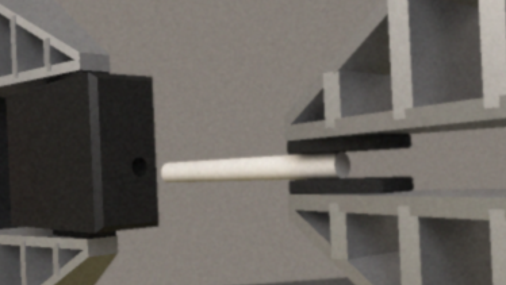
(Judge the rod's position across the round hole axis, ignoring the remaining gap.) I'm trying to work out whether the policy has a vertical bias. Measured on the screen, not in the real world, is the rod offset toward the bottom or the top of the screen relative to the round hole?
Bottom
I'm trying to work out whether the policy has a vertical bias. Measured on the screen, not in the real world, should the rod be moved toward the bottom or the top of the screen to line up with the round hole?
Top
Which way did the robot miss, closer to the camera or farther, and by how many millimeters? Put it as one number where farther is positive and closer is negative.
-1 mm
